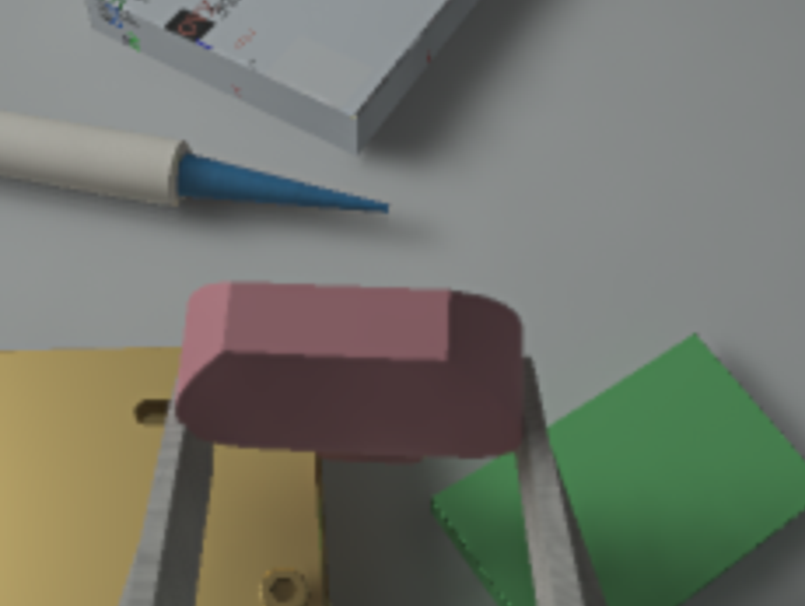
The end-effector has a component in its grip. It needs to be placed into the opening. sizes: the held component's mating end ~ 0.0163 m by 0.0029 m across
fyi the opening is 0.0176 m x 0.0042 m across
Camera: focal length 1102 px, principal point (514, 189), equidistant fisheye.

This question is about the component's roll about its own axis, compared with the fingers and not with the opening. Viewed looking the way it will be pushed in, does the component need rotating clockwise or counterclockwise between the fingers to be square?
counterclockwise
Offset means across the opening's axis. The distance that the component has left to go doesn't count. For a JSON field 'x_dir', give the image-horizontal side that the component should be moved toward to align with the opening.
left
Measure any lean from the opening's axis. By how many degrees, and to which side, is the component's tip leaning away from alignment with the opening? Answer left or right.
5.2 degrees, right
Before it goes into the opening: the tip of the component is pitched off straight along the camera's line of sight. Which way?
Away from the lens
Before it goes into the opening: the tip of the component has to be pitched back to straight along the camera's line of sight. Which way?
Toward the lens
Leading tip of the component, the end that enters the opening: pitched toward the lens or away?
Away
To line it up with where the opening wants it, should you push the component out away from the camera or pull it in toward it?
Push out
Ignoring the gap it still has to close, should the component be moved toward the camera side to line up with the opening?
No
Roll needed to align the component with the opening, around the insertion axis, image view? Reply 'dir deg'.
ccw 7.0
